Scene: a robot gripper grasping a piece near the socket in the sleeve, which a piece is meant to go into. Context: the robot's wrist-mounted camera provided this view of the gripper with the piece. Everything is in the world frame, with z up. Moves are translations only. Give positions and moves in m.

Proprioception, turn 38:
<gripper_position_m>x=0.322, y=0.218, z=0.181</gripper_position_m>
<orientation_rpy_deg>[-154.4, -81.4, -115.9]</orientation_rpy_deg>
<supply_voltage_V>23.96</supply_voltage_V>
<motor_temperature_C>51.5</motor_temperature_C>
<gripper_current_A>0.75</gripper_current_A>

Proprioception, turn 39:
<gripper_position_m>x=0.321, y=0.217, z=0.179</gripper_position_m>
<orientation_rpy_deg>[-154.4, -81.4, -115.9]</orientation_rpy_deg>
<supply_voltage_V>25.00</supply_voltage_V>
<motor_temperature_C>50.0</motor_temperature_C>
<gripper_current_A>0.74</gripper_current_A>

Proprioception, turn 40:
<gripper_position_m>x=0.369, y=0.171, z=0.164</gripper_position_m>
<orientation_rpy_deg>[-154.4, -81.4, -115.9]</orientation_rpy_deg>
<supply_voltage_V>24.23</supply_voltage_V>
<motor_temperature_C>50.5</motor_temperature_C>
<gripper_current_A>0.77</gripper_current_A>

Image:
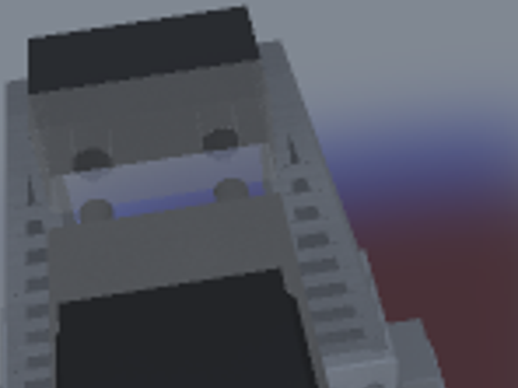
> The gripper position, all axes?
x=0.369, y=0.171, z=0.164
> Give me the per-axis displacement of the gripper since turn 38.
x=0.047, y=-0.047, z=-0.017
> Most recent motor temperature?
50.5 C
